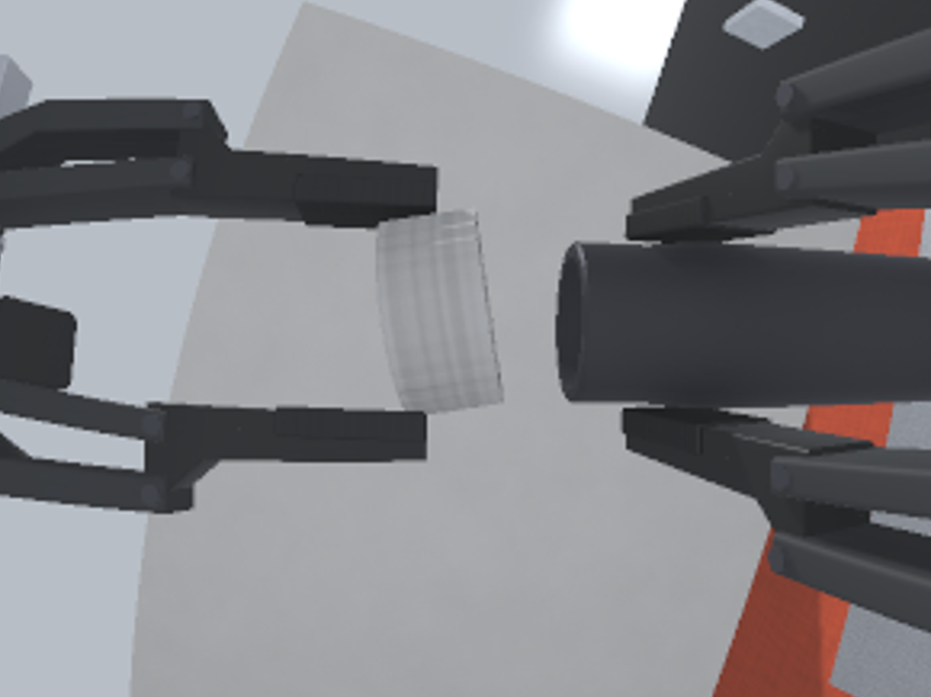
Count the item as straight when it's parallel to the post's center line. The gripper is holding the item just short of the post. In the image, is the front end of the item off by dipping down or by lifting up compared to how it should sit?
up

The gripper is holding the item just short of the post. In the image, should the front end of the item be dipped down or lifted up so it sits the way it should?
down

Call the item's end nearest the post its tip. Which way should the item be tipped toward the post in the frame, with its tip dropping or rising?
dropping

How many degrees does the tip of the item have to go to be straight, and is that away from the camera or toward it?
5.7°, away from the camera

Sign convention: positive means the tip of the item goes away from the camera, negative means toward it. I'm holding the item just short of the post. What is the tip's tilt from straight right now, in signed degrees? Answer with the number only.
-5.7

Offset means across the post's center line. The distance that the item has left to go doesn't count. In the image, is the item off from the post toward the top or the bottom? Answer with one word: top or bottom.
top

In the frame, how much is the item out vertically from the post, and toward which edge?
3.5 mm, toward the top edge
